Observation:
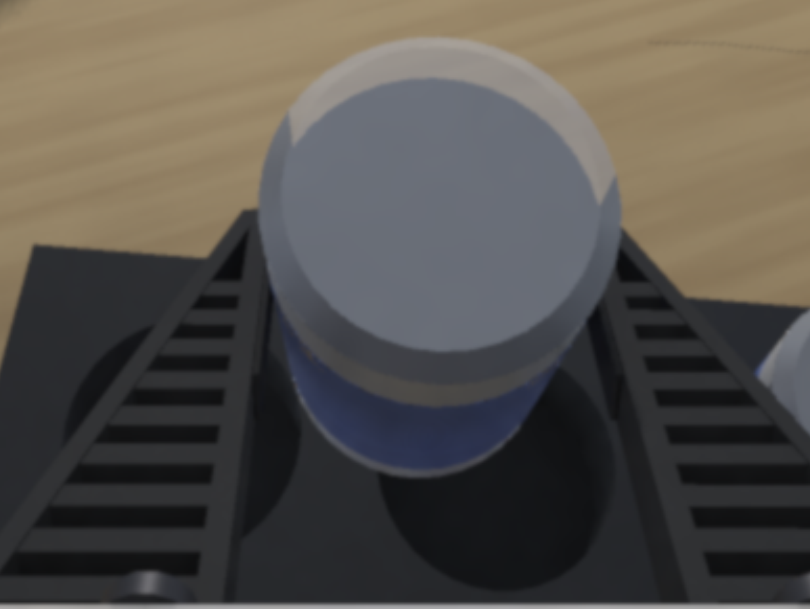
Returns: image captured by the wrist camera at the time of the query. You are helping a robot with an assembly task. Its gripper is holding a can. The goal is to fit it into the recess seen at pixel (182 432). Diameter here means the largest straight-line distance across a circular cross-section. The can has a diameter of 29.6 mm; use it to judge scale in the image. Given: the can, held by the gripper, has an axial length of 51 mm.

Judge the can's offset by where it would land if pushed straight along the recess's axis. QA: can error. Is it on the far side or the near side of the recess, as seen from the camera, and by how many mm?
Near side, 5.2 mm

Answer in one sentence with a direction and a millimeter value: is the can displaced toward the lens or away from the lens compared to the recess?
It is displaced 5.2 mm toward the lens.

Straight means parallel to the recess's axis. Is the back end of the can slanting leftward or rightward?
It slants leftward.

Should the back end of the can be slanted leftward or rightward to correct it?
It should be slanted rightward.

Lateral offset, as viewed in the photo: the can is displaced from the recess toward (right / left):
Right

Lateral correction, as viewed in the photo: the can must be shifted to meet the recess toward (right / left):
Left

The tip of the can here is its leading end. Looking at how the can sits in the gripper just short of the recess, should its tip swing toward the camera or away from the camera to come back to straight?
Its tip should swing 7° toward the camera.

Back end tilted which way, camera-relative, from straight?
Toward the camera.

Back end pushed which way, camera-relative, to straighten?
Away from the camera.
